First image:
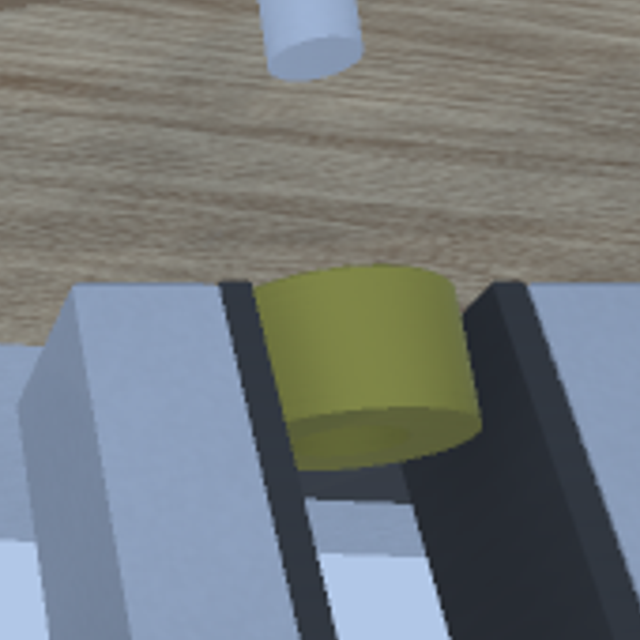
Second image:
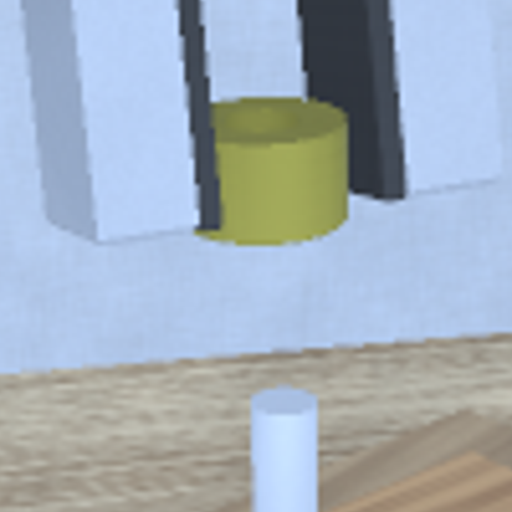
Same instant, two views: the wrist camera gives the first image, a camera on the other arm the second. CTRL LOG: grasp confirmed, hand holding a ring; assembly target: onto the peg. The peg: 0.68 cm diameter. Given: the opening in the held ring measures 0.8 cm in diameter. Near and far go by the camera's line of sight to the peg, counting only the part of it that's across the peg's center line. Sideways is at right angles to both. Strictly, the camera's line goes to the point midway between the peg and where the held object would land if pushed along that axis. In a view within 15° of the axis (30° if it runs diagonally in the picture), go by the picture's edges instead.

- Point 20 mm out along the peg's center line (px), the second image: (281, 220)
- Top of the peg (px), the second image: (284, 401)
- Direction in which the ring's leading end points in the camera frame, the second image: [0.07, 0.95, 0.32]
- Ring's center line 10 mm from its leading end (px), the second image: (261, 122)
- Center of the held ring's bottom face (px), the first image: (327, 307)
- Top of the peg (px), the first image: (315, 59)

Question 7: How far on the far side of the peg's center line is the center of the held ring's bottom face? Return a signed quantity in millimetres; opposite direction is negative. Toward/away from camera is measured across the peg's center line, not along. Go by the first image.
-0.9
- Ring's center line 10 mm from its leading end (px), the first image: (349, 437)
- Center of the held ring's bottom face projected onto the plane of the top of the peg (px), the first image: (291, 59)
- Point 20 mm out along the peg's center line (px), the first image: (352, 301)
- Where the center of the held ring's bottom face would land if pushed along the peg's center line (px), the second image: (267, 404)

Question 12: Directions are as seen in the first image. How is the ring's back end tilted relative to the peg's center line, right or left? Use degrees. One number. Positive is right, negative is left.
1
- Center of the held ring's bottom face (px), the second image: (264, 218)

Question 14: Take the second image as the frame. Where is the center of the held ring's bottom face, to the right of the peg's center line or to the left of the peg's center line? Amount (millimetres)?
1.8 mm left

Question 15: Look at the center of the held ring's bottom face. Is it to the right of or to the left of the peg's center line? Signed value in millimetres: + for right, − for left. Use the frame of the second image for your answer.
-1.8

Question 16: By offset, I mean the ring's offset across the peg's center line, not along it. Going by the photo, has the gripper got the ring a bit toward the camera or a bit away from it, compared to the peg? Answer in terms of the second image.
A bit toward the camera, 0.7 mm.
